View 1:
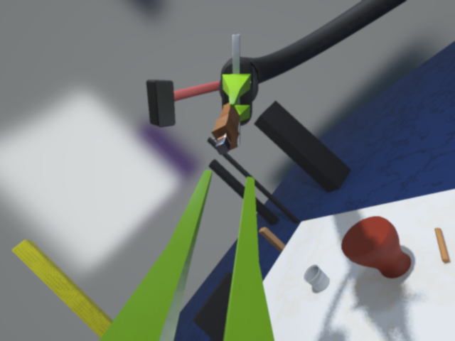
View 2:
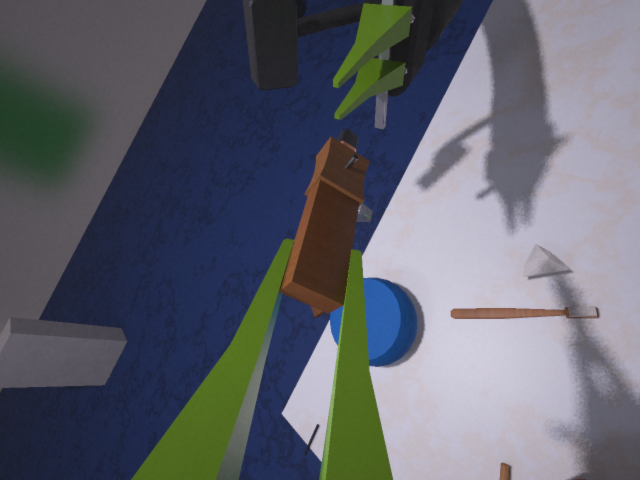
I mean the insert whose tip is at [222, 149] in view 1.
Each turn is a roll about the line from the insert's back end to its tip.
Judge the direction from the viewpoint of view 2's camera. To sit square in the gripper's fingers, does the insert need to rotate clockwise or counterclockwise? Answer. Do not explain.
Counterclockwise

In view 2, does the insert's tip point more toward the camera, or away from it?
Away
